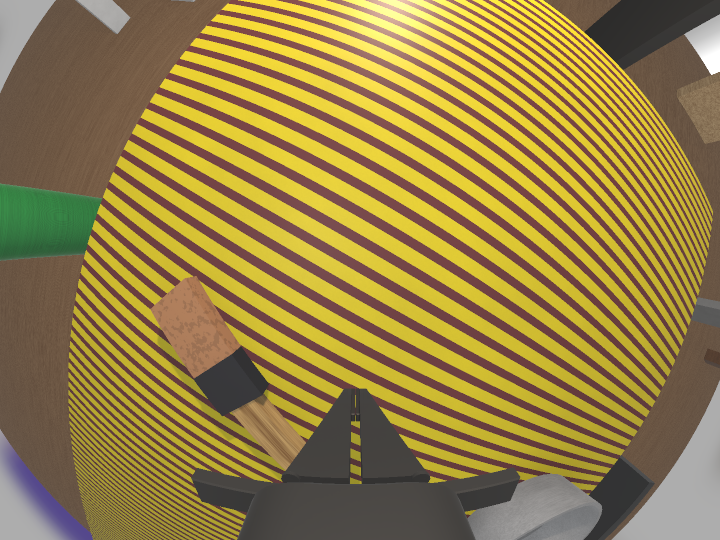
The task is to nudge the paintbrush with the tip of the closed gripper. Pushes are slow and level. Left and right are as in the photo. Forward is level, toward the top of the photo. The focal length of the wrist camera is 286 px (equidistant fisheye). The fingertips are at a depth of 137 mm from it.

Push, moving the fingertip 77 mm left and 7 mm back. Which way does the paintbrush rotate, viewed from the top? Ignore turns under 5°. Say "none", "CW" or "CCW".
CCW

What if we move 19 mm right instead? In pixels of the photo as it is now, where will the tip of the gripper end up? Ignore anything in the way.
(392, 391)

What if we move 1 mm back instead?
(355, 393)
